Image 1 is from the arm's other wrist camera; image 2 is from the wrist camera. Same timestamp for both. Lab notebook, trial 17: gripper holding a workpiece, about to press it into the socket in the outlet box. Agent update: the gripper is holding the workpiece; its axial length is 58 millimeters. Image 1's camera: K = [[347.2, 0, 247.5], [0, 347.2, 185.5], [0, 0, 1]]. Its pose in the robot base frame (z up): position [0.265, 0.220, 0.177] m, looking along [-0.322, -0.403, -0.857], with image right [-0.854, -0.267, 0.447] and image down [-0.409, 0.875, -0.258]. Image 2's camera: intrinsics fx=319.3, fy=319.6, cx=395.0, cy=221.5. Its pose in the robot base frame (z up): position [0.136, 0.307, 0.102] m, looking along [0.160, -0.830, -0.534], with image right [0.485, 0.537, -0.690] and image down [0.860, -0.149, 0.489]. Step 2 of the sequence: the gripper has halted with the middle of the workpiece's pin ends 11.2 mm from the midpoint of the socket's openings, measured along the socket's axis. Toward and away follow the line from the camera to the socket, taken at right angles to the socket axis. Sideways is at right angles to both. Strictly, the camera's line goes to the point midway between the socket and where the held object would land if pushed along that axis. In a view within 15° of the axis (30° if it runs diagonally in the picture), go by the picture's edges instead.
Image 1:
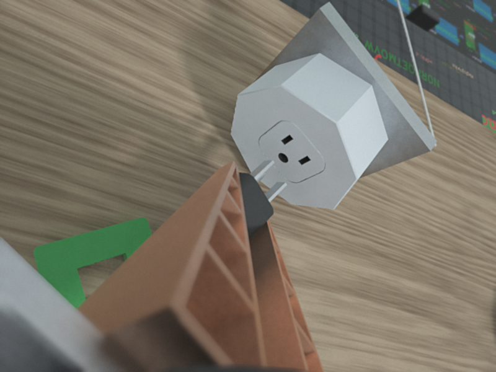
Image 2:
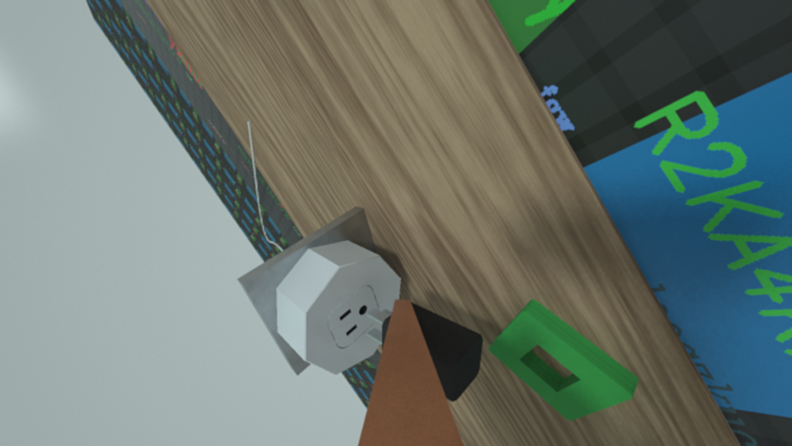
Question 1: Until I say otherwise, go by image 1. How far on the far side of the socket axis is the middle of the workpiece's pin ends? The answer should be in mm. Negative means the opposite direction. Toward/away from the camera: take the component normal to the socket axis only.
6.8
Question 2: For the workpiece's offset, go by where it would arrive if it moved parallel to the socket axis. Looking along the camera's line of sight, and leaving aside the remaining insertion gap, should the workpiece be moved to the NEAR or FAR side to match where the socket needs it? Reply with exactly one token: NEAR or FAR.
NEAR
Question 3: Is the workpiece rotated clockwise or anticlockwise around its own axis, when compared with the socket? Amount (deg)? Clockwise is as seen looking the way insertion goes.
clockwise, 18°
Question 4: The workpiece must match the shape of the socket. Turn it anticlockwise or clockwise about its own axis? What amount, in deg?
anticlockwise, 18°
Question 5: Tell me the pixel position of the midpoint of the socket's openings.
(289, 153)
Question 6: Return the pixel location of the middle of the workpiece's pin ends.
(269, 172)
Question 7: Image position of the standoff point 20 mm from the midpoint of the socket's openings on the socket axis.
(265, 178)
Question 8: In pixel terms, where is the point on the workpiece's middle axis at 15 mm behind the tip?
(248, 191)
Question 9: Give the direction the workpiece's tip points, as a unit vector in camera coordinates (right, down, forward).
[0.66, -0.62, 0.43]
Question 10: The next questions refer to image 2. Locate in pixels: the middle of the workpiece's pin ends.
(376, 317)
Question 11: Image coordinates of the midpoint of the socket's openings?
(355, 316)
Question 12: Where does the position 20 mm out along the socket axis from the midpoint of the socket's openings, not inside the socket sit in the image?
(378, 333)
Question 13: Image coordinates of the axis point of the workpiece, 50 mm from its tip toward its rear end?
(454, 360)
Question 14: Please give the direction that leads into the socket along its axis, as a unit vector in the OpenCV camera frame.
[-0.69, -0.24, 0.68]
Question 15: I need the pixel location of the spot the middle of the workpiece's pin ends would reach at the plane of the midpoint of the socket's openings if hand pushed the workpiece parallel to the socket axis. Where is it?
(364, 308)
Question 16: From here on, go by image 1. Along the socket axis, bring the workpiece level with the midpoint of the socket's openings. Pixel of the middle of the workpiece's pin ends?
(282, 158)
